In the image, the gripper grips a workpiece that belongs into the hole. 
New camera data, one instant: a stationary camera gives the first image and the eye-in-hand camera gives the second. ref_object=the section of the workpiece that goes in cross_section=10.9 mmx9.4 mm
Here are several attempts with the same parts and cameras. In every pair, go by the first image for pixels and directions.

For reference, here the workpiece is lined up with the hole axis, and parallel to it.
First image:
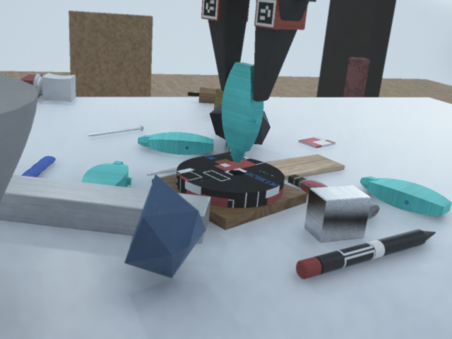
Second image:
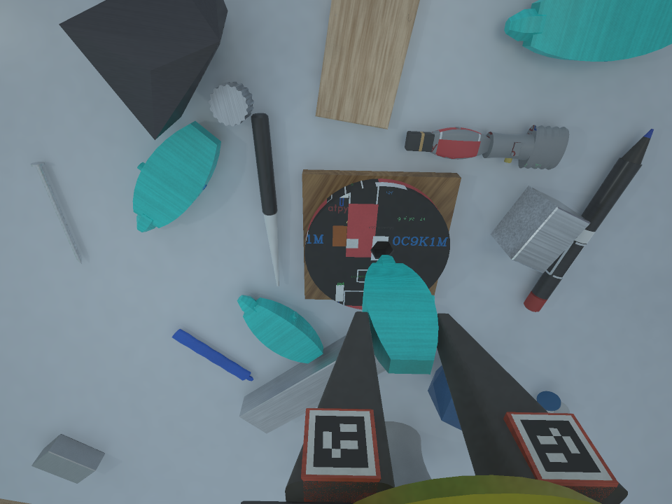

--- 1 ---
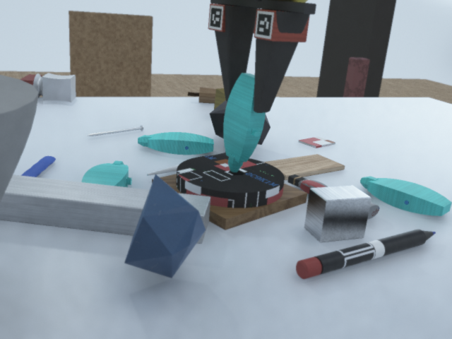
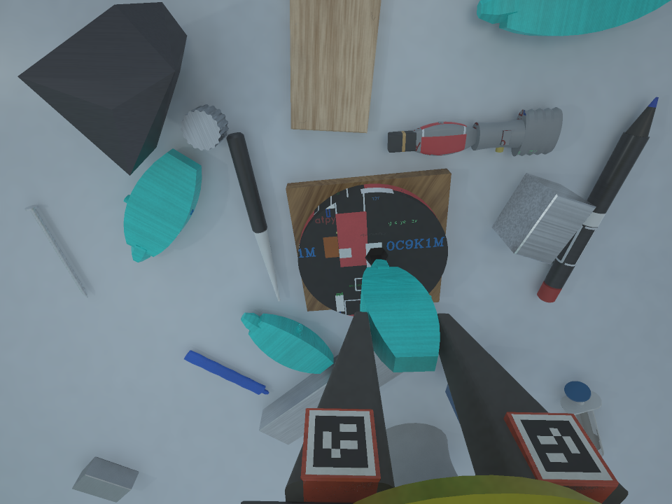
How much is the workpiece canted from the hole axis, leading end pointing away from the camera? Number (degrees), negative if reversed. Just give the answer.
0
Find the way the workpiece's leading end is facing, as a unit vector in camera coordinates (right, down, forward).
[-0.18, 0.93, 0.33]
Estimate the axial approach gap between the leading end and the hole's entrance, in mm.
1.7 mm

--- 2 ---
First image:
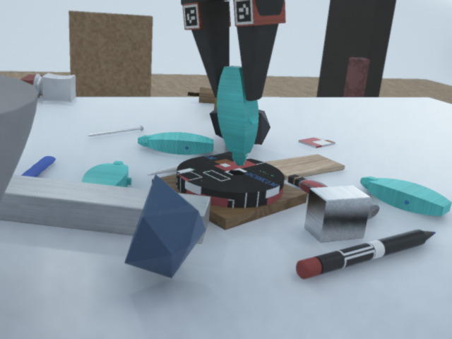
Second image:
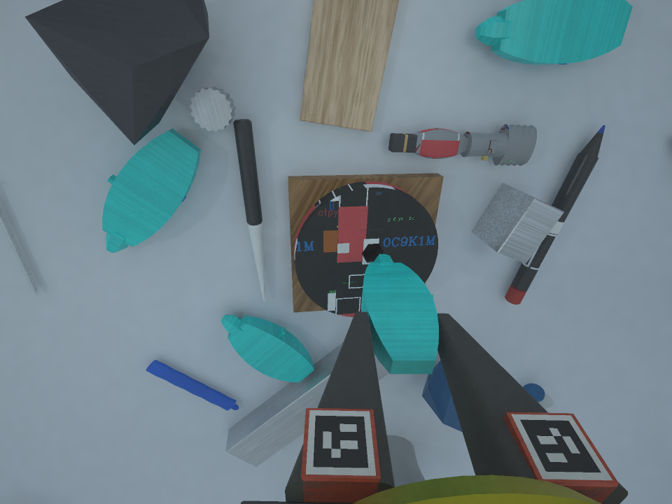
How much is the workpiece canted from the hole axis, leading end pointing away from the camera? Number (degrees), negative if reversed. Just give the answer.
-1
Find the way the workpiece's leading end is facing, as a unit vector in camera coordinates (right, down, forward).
[0.06, 0.95, 0.31]
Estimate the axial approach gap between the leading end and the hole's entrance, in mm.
6.5 mm

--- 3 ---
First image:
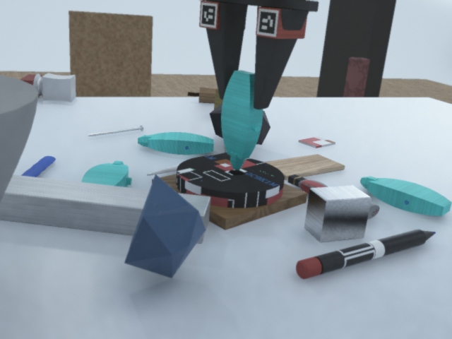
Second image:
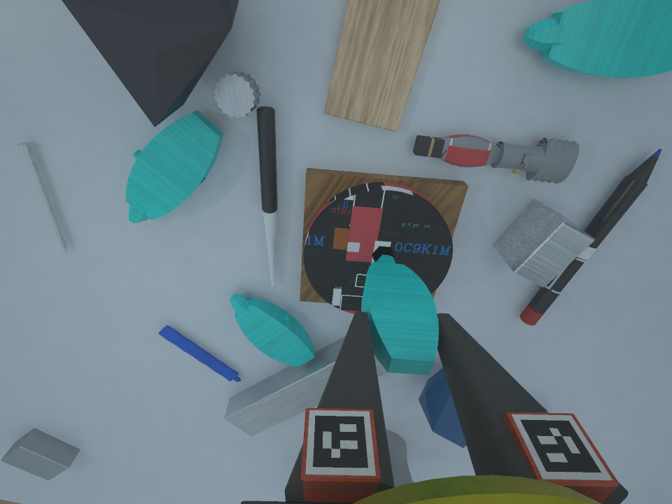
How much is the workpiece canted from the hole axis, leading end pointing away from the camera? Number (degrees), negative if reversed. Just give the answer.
0
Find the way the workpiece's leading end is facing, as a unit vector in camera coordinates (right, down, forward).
[-0.08, 0.94, 0.33]
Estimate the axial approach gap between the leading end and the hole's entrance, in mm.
2.9 mm

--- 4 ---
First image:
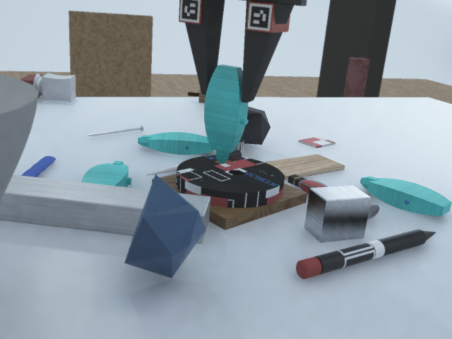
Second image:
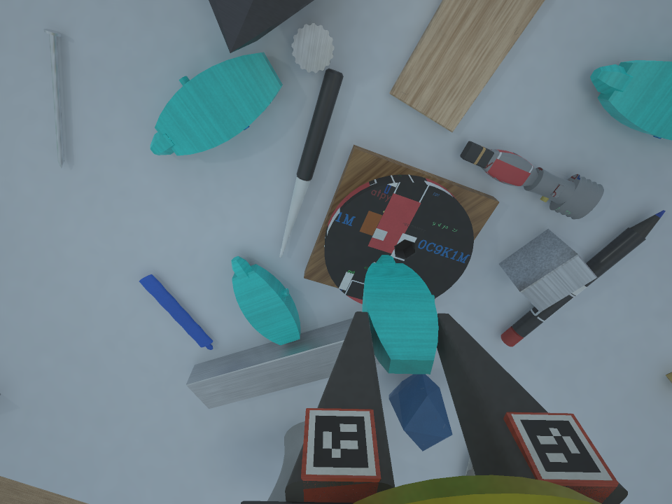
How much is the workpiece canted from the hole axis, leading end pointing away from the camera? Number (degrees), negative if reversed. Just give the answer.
0
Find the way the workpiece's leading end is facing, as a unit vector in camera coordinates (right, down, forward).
[-0.08, 0.94, 0.33]
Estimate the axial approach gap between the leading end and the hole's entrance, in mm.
5.4 mm

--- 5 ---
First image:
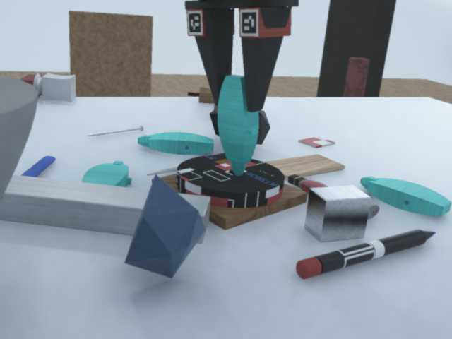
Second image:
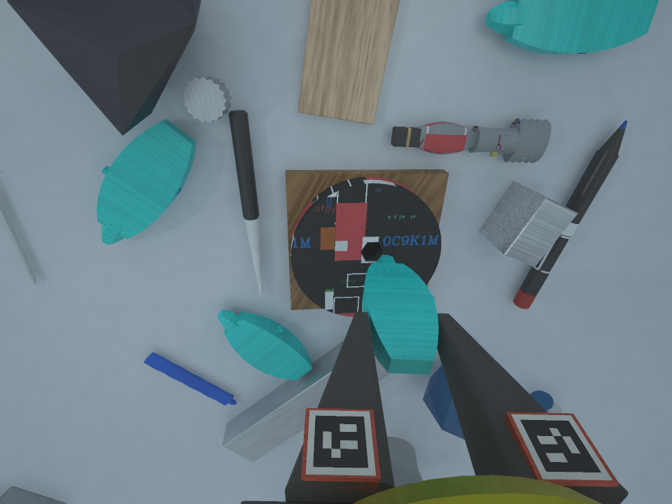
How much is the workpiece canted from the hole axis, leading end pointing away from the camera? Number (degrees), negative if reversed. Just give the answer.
-2
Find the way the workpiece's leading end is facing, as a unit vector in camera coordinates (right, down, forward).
[0.02, 0.95, 0.30]
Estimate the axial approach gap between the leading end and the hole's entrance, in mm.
1.0 mm
